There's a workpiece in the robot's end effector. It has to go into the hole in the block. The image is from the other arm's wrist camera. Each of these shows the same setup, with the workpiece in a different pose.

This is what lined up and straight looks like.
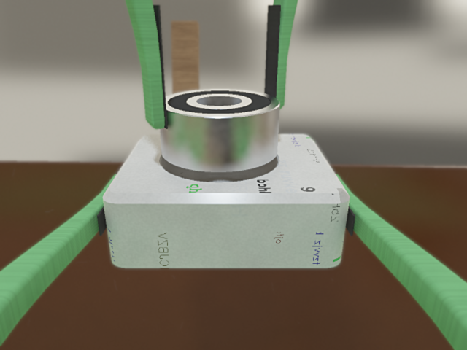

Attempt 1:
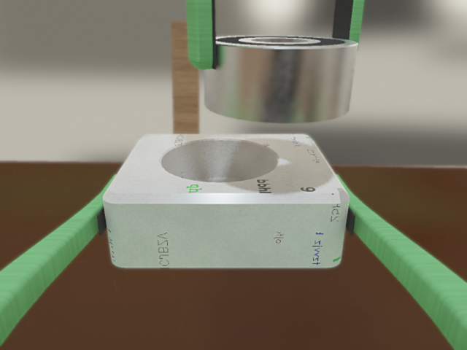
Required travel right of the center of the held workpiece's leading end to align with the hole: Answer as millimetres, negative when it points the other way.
-17
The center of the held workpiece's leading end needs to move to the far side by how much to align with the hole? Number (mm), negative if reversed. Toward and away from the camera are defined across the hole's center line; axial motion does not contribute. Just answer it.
+18
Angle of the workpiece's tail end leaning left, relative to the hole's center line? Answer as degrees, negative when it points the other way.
-0.4

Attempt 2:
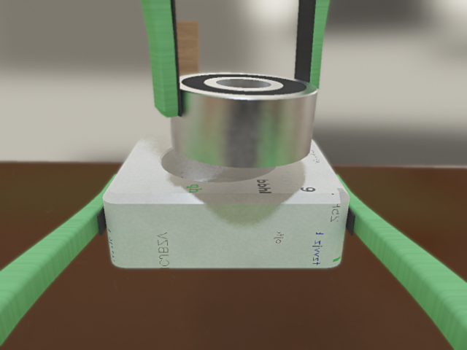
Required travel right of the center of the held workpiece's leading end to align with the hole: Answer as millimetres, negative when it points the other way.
-7
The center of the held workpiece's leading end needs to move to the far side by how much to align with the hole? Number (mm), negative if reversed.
+20
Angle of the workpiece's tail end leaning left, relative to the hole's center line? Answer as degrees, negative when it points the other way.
-2.2

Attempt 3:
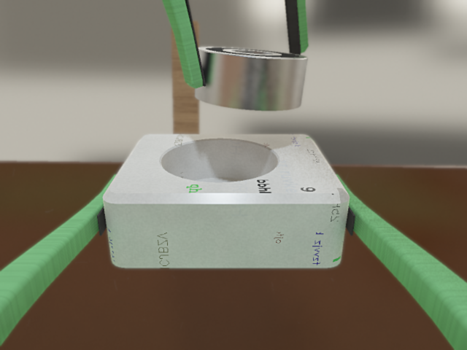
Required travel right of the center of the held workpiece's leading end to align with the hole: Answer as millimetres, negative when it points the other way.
-10
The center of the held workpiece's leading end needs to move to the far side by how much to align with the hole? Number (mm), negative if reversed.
-18
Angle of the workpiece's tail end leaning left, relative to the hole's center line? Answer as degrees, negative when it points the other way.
-4.2

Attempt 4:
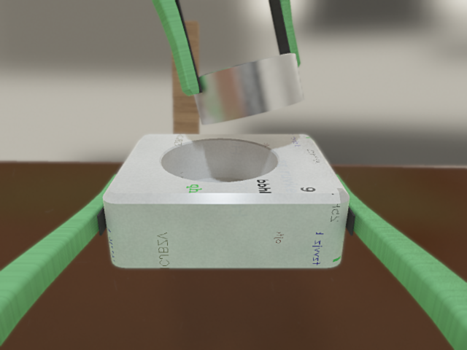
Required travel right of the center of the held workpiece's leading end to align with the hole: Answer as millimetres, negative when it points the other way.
-12
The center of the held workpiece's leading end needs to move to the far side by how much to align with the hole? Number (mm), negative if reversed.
-19
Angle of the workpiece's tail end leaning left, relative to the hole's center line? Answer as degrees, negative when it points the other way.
+14.1

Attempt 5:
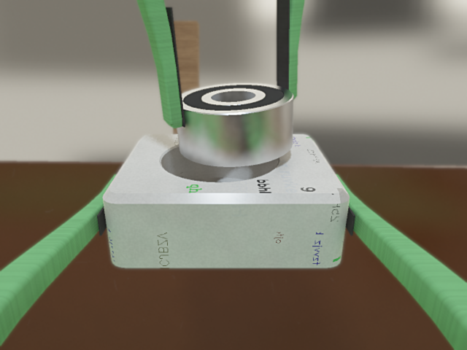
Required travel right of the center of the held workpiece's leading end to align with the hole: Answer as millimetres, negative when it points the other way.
-6
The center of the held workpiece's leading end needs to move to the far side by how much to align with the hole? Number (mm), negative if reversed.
-4
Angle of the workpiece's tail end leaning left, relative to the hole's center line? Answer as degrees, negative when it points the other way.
+3.4

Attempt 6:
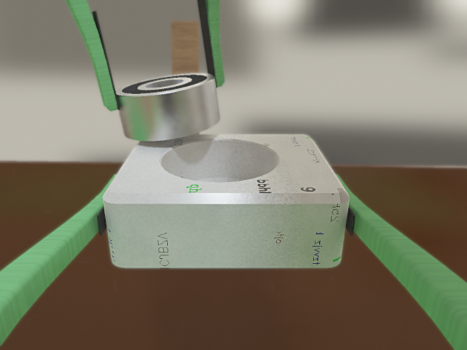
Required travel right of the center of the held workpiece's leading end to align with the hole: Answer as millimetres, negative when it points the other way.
+18
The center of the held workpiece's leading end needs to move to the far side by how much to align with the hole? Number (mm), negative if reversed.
-30
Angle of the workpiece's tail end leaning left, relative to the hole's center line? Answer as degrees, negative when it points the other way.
+7.3

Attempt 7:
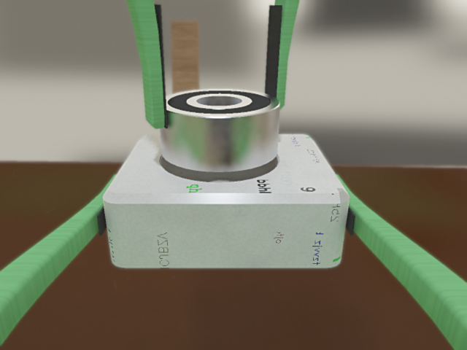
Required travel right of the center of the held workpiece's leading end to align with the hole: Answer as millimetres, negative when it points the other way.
0
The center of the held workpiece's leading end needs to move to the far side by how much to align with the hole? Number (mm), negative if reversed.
0
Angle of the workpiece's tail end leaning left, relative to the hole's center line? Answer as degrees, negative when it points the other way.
0.0
